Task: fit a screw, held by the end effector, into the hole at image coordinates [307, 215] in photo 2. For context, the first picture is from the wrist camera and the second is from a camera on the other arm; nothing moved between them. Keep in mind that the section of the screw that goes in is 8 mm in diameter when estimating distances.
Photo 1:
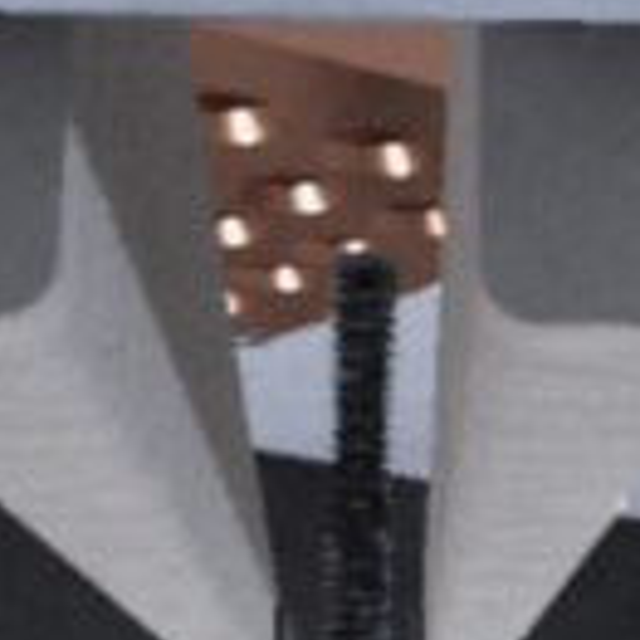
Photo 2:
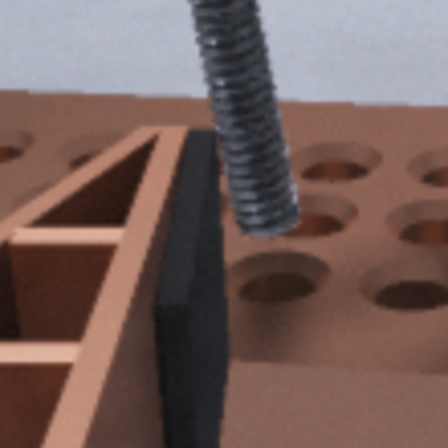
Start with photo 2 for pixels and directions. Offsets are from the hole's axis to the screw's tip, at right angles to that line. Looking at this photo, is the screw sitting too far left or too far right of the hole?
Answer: It's sitting too far left.
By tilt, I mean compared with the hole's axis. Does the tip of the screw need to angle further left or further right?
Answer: Further left
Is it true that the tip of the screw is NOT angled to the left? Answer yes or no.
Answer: yes
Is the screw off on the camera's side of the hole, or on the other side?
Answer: the camera's side
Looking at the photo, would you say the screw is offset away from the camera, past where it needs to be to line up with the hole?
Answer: No
